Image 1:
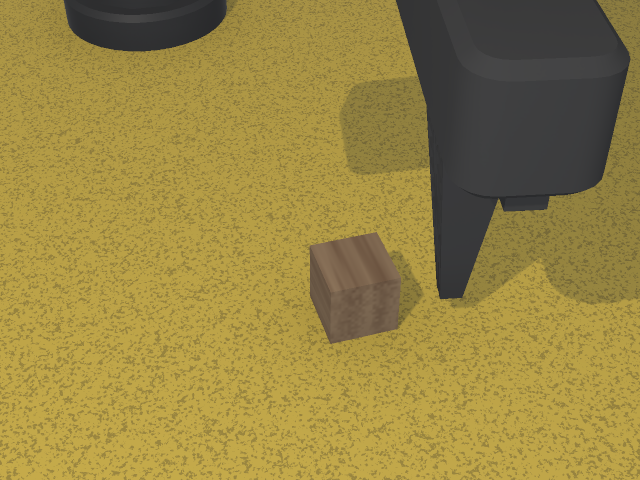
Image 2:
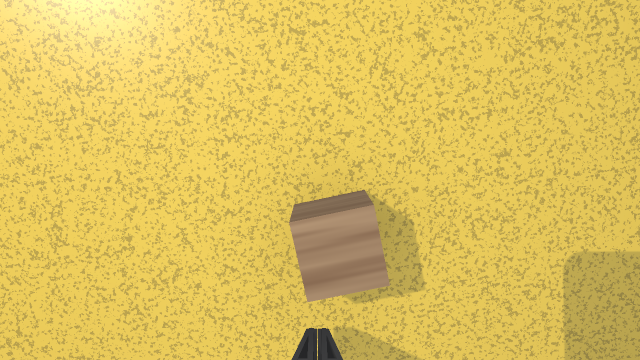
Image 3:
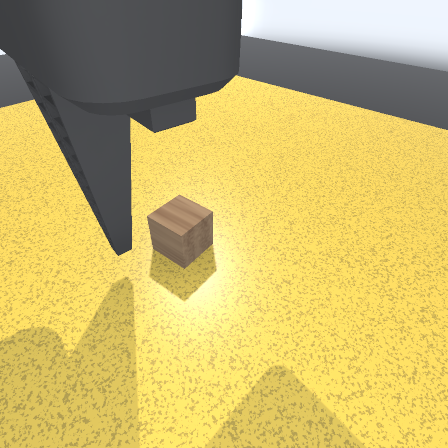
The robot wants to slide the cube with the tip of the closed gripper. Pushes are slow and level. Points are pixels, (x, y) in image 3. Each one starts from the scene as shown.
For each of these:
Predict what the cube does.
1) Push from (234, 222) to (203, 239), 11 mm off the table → It slides, and turns clockwise by about 25° (seen from above).
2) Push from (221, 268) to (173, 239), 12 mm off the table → It slides, and turns clockwise by about 30° (seen from above).
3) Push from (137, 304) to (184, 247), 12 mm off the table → It slides, and turns counterclockwise by about 15° (seen from above).
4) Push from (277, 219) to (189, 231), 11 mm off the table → It slides, and turns clockwise by about 15° (seen from above).
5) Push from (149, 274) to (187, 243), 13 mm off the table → It slides, and turns counterclockwise by about 20° (seen from above).
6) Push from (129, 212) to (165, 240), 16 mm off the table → It slides, and turns counterclockwise by about 45° (seen from above).
